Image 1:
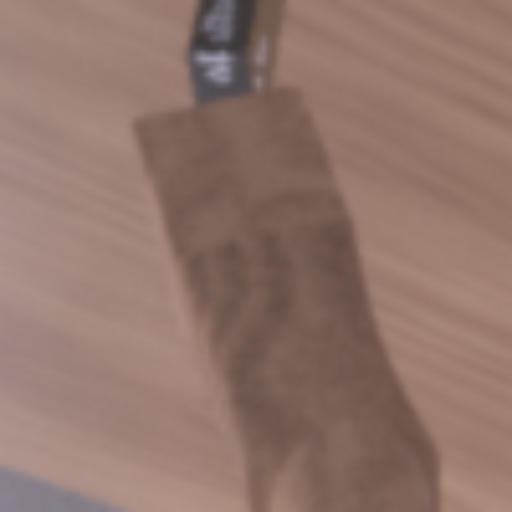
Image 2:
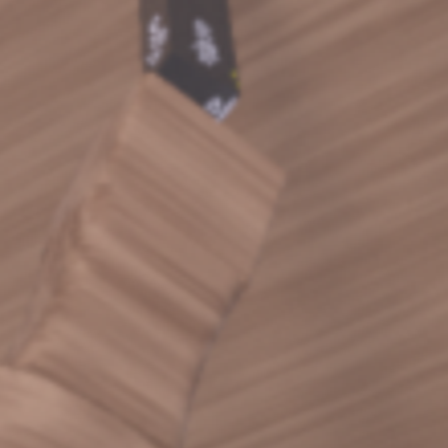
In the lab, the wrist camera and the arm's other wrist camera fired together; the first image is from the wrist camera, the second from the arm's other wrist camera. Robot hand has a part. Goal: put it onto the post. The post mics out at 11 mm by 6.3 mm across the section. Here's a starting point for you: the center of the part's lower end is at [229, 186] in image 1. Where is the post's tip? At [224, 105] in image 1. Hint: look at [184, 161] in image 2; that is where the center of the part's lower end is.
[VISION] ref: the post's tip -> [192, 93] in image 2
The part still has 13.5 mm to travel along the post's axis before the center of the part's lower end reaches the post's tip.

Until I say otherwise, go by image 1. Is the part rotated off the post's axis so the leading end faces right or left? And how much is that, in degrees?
Left, 21°
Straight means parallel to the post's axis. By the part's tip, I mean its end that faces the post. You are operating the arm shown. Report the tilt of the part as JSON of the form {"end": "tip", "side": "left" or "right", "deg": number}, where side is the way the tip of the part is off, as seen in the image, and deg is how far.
{"end": "tip", "side": "left", "deg": 21}
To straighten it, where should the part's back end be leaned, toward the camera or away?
It should be leaned toward the camera.
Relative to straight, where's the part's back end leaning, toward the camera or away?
It's leaning away from the camera.
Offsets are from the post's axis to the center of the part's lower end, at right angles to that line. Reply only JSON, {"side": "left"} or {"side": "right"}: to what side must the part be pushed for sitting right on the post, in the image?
{"side": "left"}
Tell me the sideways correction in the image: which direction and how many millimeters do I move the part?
Left, 2 mm
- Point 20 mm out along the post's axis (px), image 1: [202, 219]
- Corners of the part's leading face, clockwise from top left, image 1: [127, 117], [300, 81], [318, 246], [165, 281]
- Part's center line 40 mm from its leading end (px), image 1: [340, 499]
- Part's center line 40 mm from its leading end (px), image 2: [83, 416]
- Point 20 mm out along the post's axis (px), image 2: [200, 184]
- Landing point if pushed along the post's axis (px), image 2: [179, 102]
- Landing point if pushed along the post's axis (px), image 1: [243, 111]
